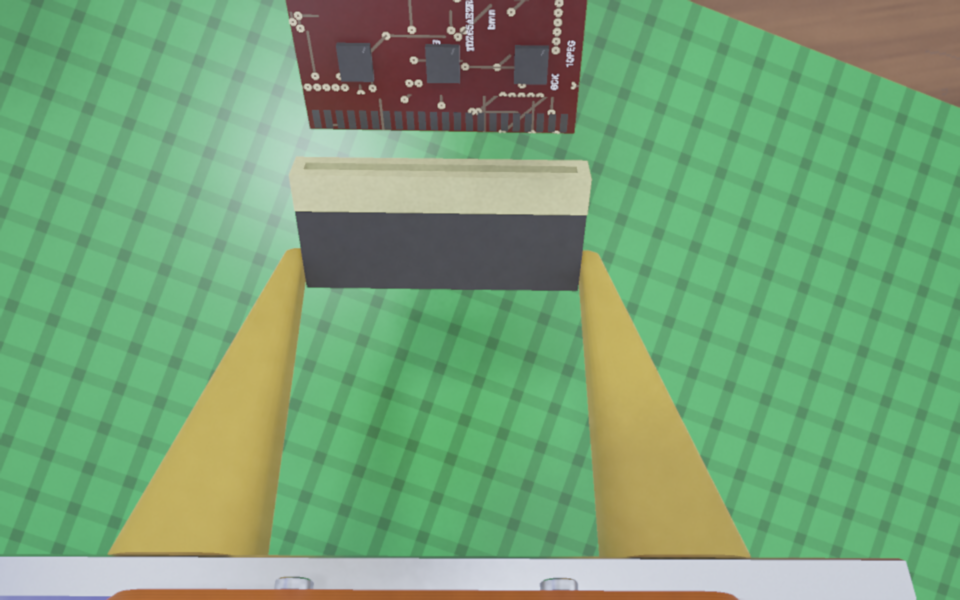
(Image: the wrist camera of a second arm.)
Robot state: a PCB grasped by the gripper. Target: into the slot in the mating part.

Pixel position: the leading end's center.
[441, 129]
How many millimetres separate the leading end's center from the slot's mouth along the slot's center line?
4.1 mm
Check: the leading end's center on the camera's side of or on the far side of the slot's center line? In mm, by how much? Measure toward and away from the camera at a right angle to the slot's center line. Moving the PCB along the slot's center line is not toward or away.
far side, 6.0 mm
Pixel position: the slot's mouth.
[441, 167]
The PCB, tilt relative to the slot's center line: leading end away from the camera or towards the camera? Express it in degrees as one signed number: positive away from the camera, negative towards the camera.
+7
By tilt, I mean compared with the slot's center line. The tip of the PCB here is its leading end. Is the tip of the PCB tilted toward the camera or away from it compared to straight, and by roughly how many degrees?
Away from the camera, 7°
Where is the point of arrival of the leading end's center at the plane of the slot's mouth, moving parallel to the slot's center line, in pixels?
[442, 150]
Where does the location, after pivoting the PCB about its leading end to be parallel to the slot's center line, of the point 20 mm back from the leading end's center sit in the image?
[439, 12]
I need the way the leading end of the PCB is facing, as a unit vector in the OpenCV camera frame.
[0.00, 0.70, 0.71]
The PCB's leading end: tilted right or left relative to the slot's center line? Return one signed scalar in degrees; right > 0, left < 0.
+1
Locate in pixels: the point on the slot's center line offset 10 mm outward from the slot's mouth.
[440, 112]
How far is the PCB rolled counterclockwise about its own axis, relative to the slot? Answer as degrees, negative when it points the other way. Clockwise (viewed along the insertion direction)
-2
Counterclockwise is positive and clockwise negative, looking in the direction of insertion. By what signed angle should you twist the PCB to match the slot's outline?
+2°
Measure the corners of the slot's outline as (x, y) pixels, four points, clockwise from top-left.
[305, 162], [576, 166], [578, 173], [303, 169]
